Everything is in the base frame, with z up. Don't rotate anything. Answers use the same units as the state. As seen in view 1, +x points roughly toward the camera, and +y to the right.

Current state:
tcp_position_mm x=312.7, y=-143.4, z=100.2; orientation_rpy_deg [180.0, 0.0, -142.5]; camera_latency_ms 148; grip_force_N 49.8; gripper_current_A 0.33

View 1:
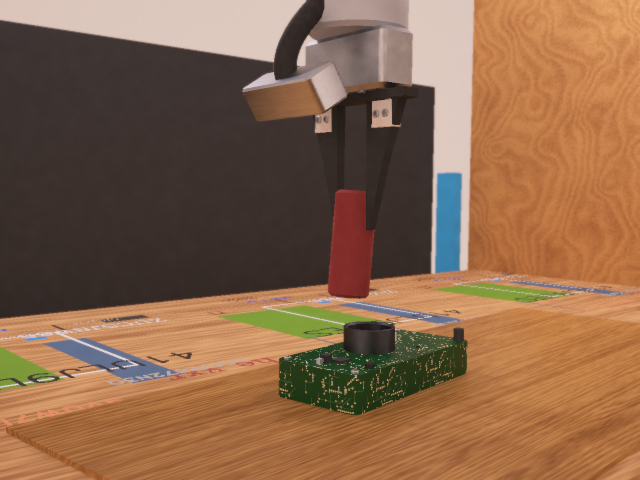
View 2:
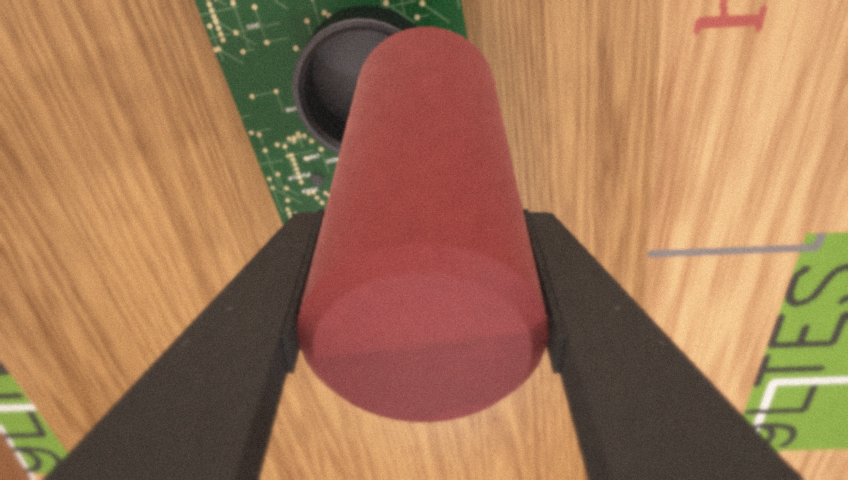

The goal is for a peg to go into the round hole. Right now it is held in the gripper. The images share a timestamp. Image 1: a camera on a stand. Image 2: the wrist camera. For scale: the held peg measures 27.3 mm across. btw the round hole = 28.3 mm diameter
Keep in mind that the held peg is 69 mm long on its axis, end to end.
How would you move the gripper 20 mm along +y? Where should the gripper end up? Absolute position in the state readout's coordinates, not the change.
x=312.7, y=-123.4, z=100.2
